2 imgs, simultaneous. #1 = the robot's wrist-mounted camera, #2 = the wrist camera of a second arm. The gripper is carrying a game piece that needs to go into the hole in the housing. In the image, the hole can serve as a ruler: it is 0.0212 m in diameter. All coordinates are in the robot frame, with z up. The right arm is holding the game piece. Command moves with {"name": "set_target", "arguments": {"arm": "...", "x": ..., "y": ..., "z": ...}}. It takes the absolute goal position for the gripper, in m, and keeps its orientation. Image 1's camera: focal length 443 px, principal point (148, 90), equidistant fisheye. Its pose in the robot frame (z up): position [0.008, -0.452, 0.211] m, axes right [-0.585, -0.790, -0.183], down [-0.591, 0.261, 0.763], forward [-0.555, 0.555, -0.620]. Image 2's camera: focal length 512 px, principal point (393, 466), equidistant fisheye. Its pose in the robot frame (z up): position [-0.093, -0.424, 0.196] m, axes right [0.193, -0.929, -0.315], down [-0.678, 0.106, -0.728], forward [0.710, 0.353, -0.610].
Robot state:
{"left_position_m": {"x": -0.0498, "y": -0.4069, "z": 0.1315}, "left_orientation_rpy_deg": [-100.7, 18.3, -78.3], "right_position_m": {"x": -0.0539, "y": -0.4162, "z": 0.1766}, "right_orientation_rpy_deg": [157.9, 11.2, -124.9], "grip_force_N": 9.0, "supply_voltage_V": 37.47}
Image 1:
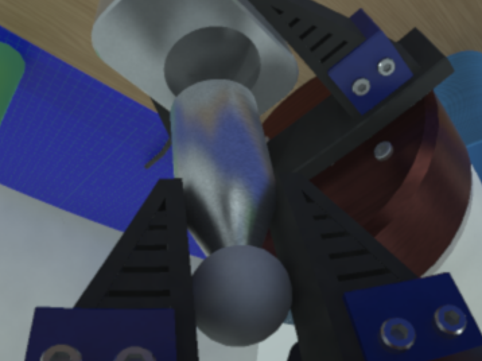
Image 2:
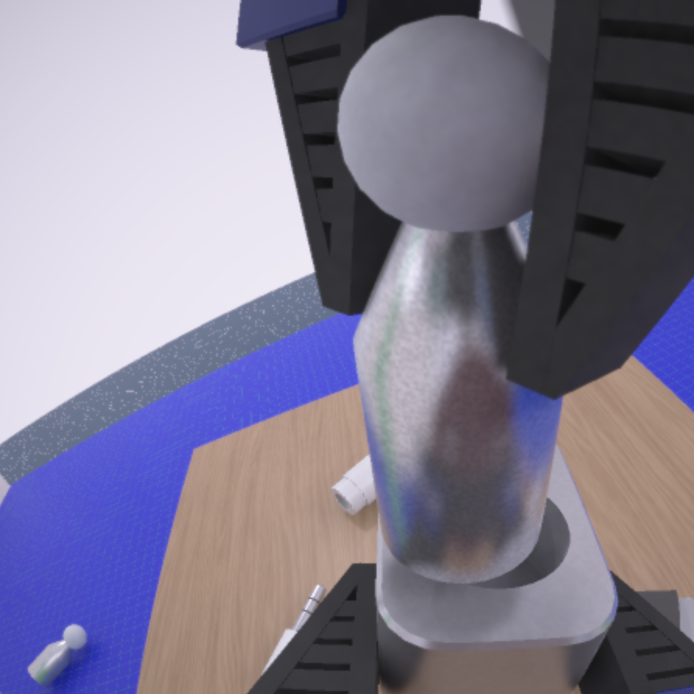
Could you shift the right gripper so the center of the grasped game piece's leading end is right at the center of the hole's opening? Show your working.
Now at {"x": -0.0539, "y": -0.4162, "z": 0.1766}
Move by {"x": 0.0048, "y": -0.0020, "z": -0.0069}
x: -0.0539 + 0.0048 = -0.0491
y: -0.4162 - 0.0020 = -0.4182
z: 0.1766 - 0.0069 = 0.1697
Answer: {"name": "set_target", "arguments": {"arm": "right", "x": -0.0491, "y": -0.4182, "z": 0.1697}}
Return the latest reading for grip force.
9.0 N
